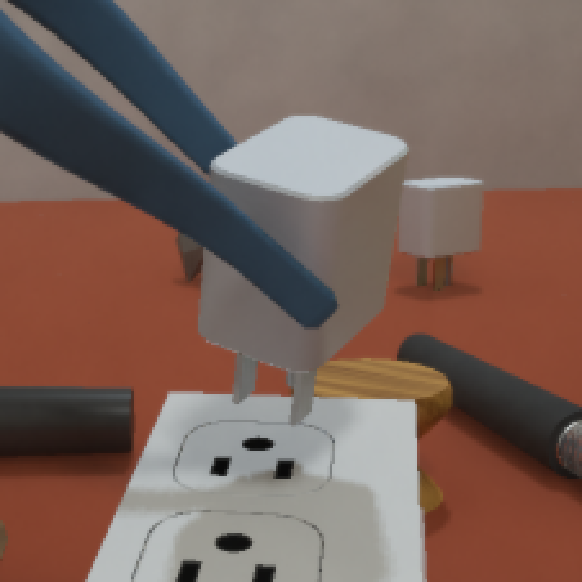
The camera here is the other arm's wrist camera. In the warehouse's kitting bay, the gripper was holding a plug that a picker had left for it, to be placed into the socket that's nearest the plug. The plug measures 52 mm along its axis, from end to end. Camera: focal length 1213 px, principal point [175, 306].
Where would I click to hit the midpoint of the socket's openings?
[254, 456]
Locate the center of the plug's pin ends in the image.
[283, 397]
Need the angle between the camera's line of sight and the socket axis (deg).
64.0
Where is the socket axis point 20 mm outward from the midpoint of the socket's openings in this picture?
[253, 364]
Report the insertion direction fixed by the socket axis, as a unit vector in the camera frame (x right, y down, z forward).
[0.04, 0.95, 0.32]
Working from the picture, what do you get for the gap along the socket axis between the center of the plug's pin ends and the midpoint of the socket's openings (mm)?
13.3
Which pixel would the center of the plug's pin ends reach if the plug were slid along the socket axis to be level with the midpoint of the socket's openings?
[284, 457]
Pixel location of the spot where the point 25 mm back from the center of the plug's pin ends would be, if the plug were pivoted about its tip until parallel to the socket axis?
[282, 277]
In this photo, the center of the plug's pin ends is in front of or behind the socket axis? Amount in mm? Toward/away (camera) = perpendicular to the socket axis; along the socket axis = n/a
0.7 mm in front
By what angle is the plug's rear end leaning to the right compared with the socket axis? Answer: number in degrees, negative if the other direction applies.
6.0
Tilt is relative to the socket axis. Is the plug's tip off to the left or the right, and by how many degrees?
The left, 6.0°
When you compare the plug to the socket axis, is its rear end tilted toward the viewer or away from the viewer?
toward
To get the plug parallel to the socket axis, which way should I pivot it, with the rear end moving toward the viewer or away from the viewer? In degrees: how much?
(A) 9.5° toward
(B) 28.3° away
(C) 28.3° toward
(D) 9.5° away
D
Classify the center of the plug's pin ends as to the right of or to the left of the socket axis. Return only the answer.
right
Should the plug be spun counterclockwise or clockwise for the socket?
Counterclockwise
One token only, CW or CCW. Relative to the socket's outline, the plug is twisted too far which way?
CW
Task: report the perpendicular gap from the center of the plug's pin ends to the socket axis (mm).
5.9
